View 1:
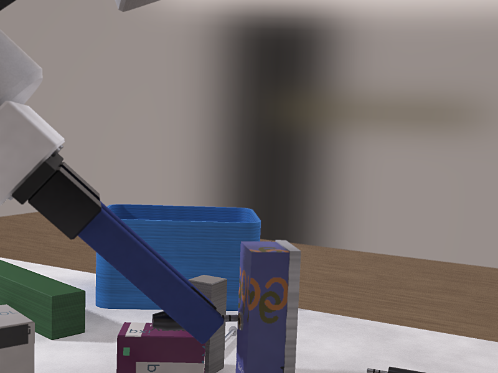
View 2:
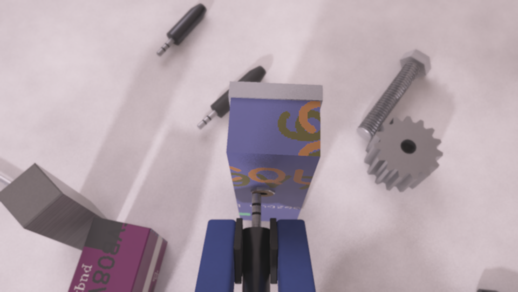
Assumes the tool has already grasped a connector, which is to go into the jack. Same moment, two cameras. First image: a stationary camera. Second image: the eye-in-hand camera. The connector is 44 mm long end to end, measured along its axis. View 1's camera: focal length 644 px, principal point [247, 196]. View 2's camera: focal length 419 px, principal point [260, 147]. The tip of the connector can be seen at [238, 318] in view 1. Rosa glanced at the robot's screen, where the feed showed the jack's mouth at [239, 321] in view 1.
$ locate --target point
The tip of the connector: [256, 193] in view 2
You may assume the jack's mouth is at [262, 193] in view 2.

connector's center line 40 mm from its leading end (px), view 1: [160, 320]
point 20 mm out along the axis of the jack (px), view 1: [200, 321]
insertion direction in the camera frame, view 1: [0.98, 0.02, 0.19]
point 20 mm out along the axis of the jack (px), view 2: [260, 245]
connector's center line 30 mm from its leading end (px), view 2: [256, 273]
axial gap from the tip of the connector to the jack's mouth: 0 mm
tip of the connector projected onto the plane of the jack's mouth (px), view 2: [256, 192]
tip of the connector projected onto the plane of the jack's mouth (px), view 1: [238, 318]
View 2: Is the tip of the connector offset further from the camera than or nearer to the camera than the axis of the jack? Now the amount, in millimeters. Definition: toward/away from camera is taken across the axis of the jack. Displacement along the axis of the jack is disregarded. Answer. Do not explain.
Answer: nearer, 1 mm
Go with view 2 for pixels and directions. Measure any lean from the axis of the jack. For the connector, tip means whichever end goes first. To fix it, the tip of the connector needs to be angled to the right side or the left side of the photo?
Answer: It needs to be angled to the right side.
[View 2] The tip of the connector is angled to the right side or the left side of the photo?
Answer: It is angled to the left side.
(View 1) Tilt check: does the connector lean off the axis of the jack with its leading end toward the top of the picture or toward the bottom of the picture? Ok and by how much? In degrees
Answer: up, 1 degree
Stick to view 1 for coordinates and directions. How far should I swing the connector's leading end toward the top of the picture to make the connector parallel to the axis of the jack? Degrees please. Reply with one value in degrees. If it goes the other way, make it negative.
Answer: -1
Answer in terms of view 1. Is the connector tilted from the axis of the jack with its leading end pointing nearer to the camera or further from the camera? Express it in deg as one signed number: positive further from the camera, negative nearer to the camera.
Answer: +3
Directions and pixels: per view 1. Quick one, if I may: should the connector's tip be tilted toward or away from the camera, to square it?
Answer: Toward
